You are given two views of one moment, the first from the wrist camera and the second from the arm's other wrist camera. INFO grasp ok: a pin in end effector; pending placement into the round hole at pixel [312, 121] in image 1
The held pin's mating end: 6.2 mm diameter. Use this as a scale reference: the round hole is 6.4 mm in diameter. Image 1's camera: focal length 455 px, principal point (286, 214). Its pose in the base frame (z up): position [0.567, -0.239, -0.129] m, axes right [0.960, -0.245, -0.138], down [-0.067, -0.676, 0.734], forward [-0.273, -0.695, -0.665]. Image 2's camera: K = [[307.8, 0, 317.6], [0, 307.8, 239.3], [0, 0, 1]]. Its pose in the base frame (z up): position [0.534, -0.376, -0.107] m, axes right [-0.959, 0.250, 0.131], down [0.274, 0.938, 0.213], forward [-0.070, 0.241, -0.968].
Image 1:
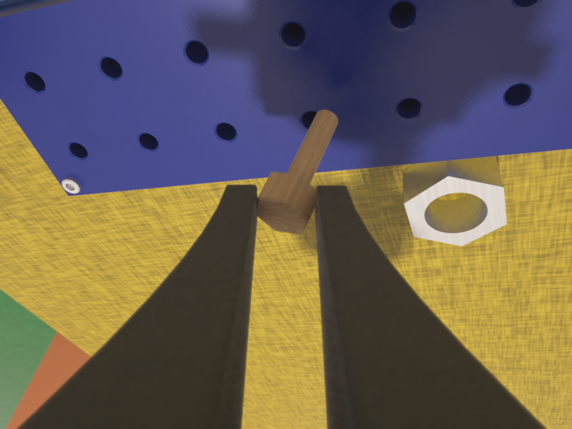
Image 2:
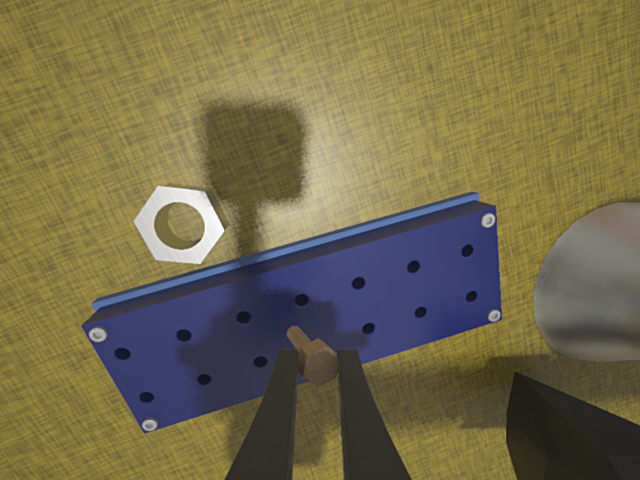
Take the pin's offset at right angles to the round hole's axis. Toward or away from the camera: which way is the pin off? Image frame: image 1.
Toward the camera
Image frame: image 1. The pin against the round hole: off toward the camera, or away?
toward the camera
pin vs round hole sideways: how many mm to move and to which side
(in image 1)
4 mm, left
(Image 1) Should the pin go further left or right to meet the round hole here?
left
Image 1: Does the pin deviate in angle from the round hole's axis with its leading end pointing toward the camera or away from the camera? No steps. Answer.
toward
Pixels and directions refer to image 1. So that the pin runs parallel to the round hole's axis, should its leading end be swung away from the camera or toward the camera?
away
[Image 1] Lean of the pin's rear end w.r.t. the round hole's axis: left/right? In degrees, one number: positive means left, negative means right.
11
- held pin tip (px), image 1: (326, 119)
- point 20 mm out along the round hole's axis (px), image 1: (303, 161)
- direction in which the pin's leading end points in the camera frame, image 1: [0.37, -0.77, 0.52]
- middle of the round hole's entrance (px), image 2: (302, 300)
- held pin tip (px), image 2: (293, 332)
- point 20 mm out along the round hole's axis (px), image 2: (307, 324)
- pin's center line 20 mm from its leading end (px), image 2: (309, 351)
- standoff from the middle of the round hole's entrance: 12 mm
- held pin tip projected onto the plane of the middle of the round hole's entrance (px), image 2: (291, 318)
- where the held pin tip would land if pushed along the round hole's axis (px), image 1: (330, 96)
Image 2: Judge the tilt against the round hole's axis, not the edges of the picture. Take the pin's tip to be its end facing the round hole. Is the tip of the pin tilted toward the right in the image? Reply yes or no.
no
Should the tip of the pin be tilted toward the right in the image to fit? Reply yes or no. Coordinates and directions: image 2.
yes
